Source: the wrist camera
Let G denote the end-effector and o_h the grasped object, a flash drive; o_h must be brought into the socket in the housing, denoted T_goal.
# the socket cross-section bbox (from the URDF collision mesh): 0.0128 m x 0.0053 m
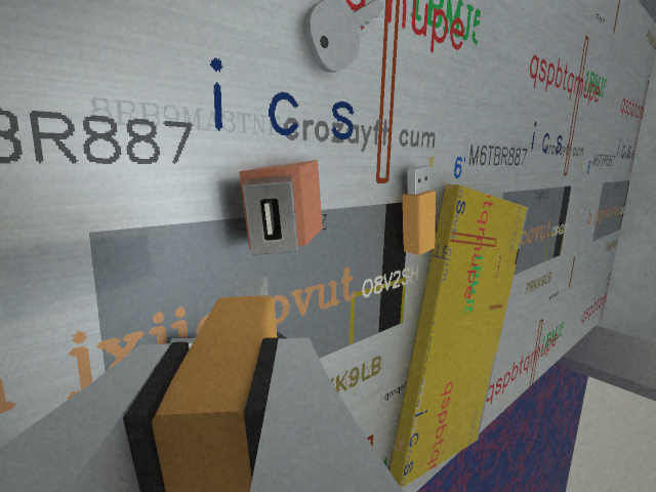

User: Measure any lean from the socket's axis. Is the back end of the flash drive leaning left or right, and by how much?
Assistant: Left, 3°

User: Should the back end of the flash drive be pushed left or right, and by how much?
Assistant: Right, 3°

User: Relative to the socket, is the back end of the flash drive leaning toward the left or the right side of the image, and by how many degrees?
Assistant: Toward the left side, 3 degrees

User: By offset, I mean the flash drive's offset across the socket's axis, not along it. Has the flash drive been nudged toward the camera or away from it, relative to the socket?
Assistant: Away from it
